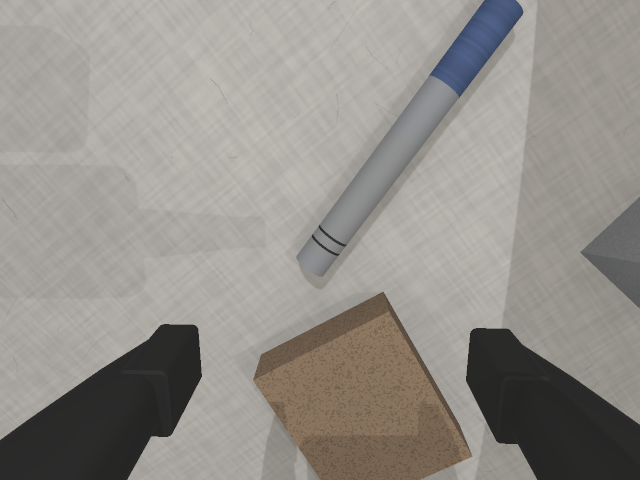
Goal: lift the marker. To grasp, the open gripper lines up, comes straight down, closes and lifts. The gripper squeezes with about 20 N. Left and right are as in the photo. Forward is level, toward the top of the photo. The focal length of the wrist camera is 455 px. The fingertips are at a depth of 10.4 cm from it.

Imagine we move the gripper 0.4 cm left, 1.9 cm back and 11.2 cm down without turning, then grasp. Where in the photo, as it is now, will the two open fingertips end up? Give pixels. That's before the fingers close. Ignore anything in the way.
[261, 273] and [388, 274]

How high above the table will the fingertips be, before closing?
1.0 cm

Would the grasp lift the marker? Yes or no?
No
